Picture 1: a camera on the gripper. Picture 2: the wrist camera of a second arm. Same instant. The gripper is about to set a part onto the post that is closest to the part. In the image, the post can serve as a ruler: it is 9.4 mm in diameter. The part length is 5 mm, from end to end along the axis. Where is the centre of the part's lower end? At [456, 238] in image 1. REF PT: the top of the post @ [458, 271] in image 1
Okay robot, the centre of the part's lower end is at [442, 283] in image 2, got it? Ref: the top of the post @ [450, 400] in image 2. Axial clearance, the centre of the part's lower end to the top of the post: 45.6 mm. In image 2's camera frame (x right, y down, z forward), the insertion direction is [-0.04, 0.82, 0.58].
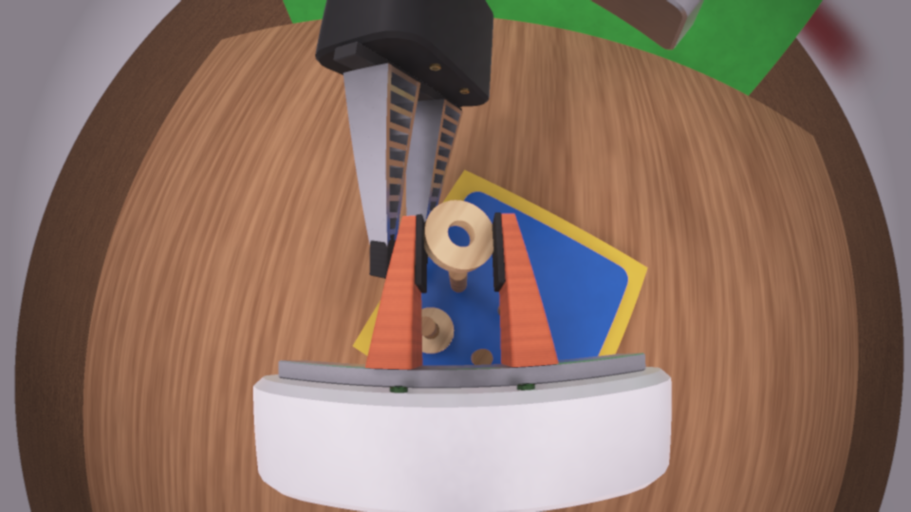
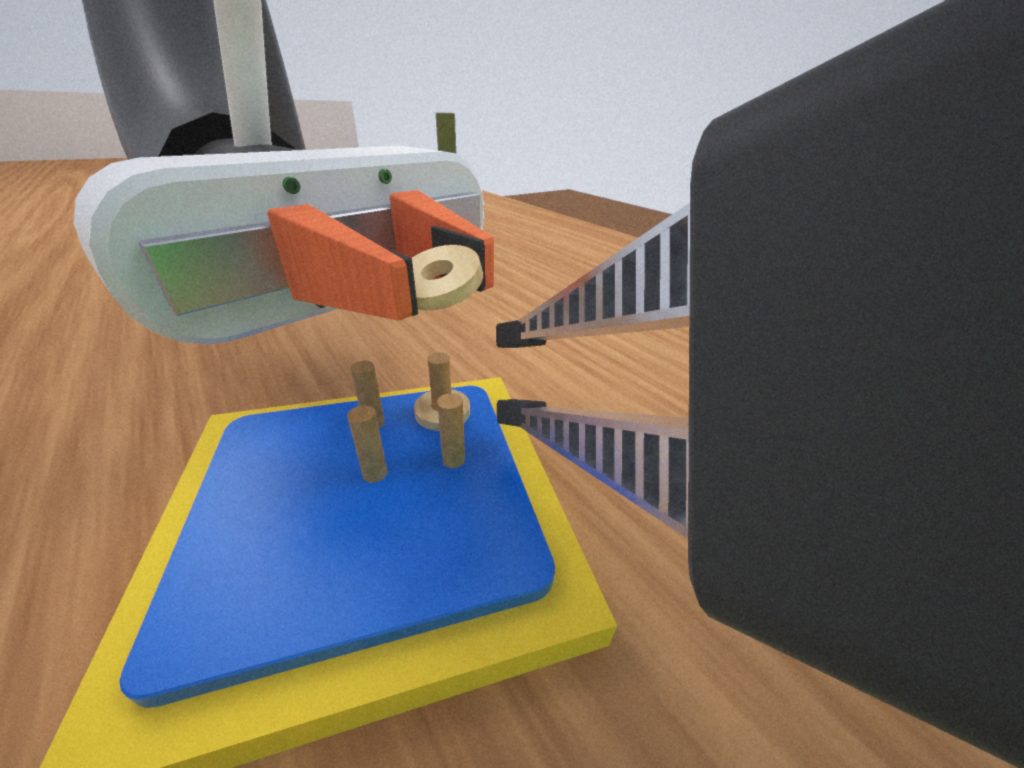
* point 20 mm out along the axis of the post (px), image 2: [447, 354]
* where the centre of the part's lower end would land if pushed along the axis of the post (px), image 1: [458, 271]

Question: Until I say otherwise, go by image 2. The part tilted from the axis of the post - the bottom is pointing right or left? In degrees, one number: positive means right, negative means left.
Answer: 14.6

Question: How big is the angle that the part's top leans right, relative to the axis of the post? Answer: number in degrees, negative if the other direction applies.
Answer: -14.6

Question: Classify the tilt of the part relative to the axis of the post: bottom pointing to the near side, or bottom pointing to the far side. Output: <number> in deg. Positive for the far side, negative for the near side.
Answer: 12.5
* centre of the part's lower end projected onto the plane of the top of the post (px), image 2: [449, 401]
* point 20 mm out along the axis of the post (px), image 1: [457, 259]

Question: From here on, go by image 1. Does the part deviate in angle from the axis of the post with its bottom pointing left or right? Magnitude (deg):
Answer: left, 19.1°

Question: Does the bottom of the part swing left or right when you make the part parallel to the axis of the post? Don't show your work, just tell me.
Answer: right
